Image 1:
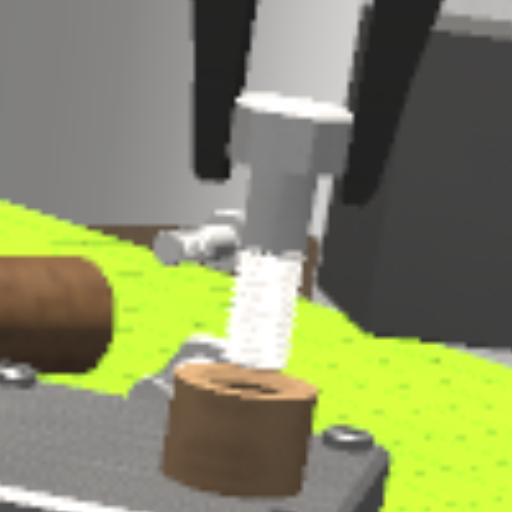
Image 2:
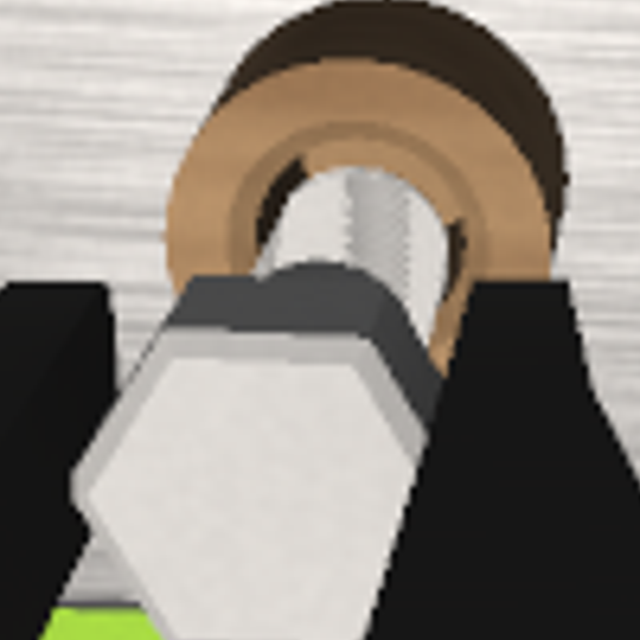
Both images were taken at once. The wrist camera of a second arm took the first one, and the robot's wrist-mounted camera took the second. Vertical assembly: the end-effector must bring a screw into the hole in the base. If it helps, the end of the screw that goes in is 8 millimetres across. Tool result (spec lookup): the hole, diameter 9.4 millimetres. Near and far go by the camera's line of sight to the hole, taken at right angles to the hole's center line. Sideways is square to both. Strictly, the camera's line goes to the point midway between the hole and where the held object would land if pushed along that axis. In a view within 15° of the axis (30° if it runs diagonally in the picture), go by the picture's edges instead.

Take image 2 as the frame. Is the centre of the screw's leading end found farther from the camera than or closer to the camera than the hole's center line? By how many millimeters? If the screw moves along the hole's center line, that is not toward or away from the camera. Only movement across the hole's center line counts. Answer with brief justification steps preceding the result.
Image 2: tip at (362, 249), hole at (358, 247)
Image 1: tip at (253, 363), hole at (246, 380)
Let g be the gap along the axis, d the offset away from image 2's camera, and s the offset to the right in image 2
s ≈ 0.2 mm
In image 2 it looks 0.0 mm out along the axis: 0.33 g + 0.94 d = 0.0
In image 1 it looks 2.1 mm out along the axis: 0.98 g - 0.18 d - 0.1 s = 2.1
Solving: g = 2.0 mm, d = -0.7 mm
Final answer: closer, 0.7 mm
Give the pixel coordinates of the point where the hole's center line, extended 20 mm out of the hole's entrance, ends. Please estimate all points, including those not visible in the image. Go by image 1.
(273, 210)
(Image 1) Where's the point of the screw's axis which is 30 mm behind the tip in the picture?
(296, 104)
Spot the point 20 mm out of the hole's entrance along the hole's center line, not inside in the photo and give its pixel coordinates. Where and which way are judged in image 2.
(297, 402)
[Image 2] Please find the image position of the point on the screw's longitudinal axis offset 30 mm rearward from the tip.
(264, 503)
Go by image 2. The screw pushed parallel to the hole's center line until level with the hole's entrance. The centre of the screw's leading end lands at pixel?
(368, 235)
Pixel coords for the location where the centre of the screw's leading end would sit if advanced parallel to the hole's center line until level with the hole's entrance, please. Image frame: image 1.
(251, 380)
